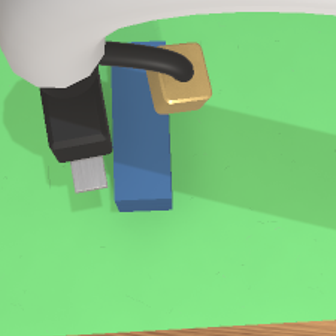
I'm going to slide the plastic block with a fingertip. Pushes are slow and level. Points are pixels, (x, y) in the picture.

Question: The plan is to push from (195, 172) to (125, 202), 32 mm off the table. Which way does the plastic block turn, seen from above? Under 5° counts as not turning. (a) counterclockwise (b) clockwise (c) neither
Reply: b
